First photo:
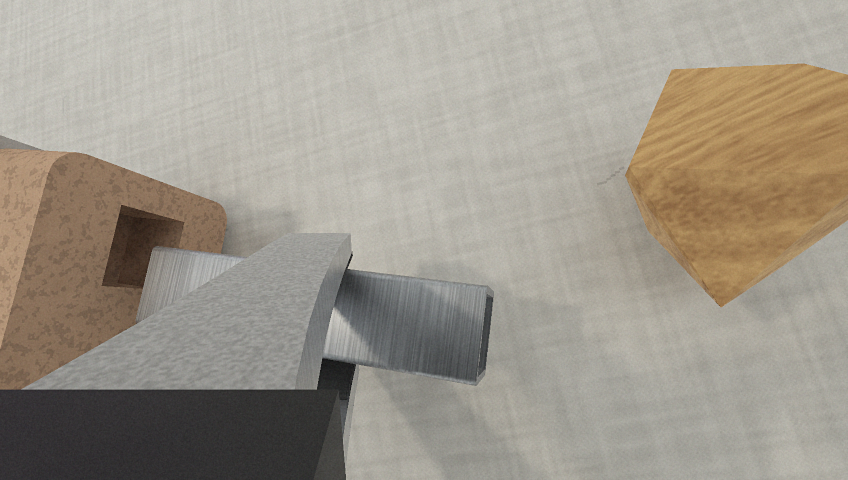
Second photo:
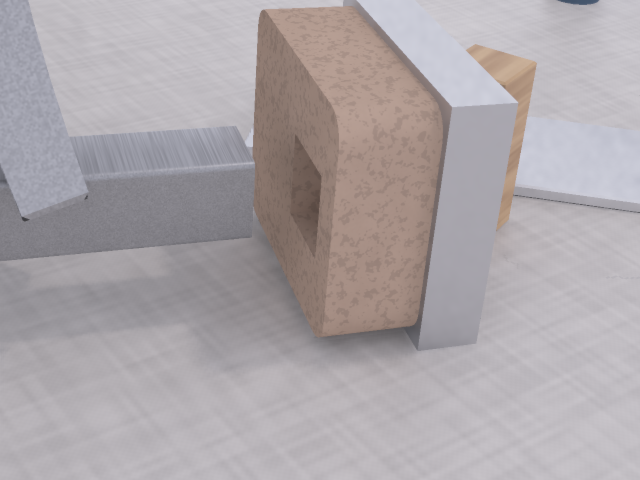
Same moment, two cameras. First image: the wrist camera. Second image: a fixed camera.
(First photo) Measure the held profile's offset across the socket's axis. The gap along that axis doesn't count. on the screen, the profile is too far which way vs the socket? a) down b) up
a
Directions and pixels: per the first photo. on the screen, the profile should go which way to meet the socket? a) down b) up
b
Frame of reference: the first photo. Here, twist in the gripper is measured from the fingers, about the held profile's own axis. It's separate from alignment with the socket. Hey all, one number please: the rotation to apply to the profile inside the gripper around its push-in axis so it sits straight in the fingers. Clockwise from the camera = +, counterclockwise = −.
-30°
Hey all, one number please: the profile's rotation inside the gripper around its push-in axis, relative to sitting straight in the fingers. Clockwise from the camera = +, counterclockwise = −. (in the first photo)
30°
